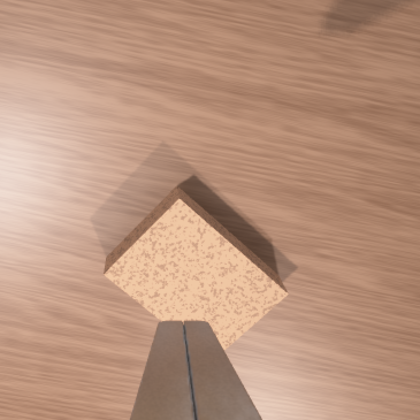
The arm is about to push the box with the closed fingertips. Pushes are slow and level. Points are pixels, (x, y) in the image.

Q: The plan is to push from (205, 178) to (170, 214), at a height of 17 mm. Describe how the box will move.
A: It slides, and turns counterclockwise by about 15° (seen from above).
